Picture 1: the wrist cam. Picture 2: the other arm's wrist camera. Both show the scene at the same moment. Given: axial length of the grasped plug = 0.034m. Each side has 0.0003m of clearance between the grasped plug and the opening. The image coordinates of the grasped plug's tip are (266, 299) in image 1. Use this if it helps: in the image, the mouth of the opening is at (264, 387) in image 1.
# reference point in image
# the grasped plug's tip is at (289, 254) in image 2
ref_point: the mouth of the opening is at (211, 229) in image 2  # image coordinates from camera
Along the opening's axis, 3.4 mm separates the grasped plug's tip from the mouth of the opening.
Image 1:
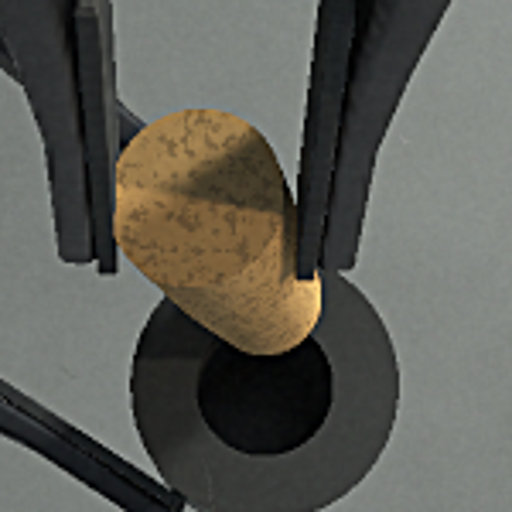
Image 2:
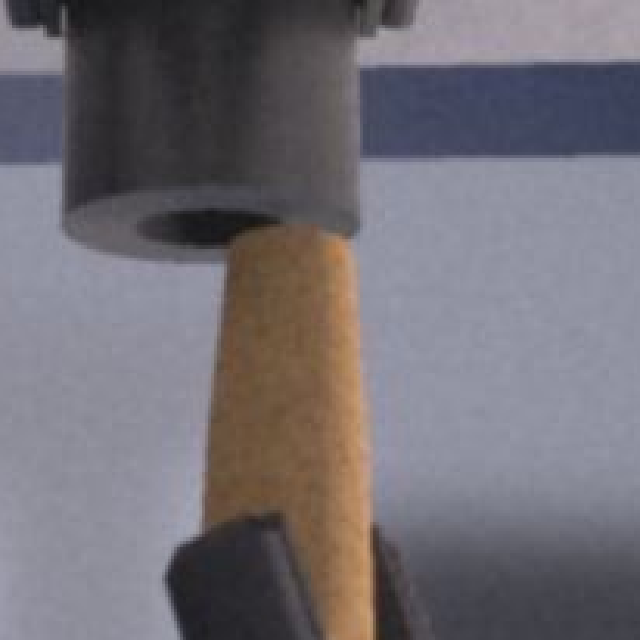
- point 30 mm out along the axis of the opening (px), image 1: (278, 353)
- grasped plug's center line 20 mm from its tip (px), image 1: (228, 246)
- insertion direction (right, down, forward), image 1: [0.00, -0.06, 1.00]
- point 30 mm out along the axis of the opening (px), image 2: (211, 567)
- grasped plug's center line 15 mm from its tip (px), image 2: (287, 417)
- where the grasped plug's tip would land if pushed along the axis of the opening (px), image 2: (289, 216)
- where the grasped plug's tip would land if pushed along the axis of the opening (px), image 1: (264, 304)

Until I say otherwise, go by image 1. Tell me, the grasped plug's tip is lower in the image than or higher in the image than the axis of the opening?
higher

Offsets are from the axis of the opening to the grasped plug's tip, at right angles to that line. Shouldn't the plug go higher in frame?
No

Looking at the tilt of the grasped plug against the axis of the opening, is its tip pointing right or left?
right

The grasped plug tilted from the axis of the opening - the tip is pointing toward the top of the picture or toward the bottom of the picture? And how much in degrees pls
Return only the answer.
down, 5°

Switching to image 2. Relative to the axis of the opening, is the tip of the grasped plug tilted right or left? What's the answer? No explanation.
right

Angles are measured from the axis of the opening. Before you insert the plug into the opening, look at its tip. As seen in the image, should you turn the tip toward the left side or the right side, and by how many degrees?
The left side, 2 degrees

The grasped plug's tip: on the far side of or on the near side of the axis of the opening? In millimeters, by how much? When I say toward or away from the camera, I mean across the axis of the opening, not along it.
near side, 4.3 mm

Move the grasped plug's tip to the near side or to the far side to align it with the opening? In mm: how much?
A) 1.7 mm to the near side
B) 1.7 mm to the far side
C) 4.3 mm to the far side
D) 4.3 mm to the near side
C
